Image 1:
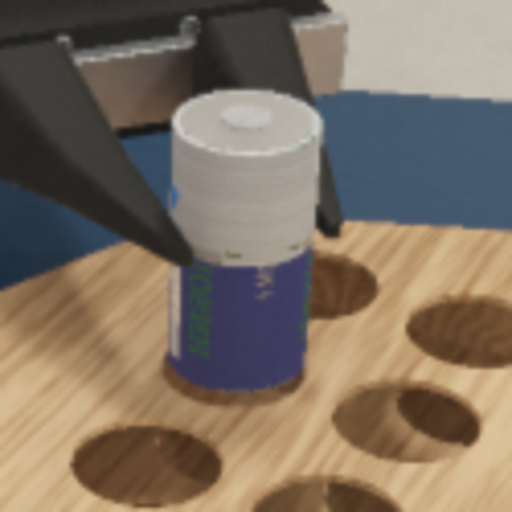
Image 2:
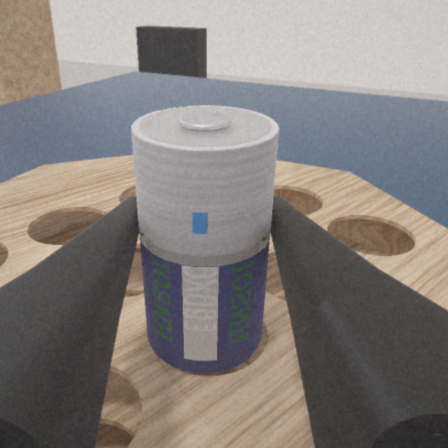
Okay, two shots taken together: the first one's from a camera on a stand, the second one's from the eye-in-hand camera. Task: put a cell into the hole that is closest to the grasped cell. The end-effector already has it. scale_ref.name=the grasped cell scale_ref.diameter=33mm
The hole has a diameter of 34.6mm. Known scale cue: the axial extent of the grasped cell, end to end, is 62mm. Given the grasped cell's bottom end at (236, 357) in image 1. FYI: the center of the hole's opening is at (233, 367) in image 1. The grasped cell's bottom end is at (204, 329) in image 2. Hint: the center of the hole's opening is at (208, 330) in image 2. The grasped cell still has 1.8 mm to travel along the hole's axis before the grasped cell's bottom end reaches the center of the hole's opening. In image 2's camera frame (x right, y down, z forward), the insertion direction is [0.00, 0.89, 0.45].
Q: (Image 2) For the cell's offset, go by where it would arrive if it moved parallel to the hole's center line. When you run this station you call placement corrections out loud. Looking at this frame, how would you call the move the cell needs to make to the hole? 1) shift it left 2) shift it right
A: 2
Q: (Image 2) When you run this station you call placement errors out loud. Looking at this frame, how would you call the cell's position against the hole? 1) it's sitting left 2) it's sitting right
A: 1
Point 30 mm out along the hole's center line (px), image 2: (209, 242)
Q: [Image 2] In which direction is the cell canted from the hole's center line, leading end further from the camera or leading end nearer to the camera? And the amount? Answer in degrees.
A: Further, 1°
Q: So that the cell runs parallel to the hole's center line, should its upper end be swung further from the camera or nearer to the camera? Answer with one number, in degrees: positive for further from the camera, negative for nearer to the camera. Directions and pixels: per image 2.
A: 1
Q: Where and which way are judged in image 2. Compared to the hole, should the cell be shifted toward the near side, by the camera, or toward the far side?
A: Toward the far side, 2 mm.
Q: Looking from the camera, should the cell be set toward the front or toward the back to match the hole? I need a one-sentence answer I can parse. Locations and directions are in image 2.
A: It should be set toward the back.
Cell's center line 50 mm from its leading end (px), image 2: (205, 168)
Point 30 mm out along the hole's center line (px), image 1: (239, 257)
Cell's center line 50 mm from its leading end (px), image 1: (245, 166)
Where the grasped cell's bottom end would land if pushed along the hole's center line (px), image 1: (235, 363)
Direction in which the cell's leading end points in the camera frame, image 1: [0.01, 0.80, 0.60]
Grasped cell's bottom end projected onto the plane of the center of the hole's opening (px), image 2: (204, 334)
